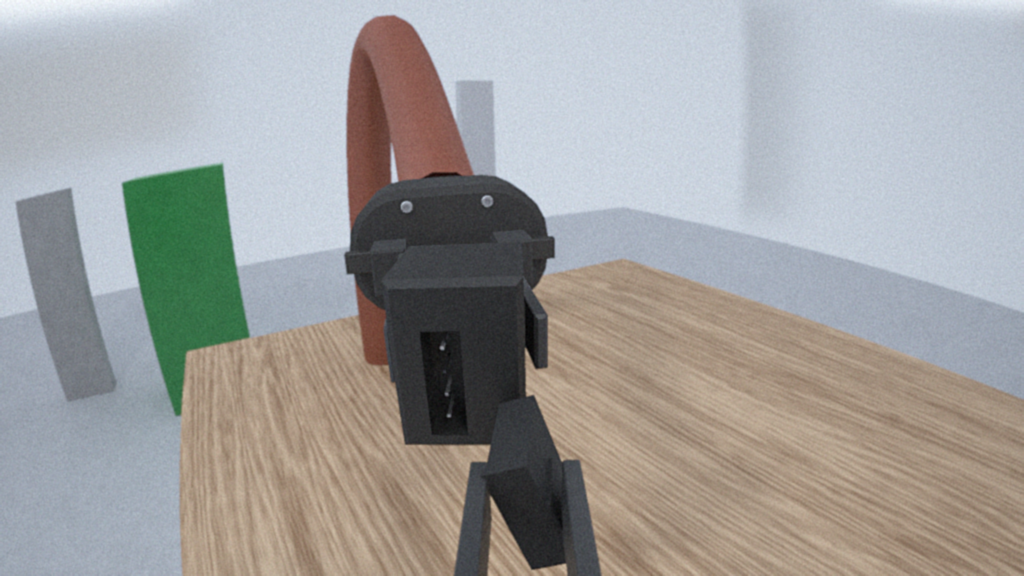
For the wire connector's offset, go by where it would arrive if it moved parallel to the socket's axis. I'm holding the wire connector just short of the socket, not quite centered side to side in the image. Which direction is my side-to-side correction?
Leftward.

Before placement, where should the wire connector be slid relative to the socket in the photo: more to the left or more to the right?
It should be slid more to the left.

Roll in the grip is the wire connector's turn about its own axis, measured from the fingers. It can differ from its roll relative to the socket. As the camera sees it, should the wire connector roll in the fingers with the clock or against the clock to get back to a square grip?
with the clock

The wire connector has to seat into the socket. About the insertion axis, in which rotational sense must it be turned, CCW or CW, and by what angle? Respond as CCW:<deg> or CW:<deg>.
CW:19

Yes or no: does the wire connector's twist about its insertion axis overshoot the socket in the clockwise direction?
No

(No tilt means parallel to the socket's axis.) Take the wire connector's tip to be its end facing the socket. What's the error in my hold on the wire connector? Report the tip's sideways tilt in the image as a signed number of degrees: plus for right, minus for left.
5°

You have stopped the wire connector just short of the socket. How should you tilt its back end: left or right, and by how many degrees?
Right, 5°

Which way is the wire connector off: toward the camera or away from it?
Away from the camera, 13.5 mm.

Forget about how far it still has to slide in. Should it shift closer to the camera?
Yes

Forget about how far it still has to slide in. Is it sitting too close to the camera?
No
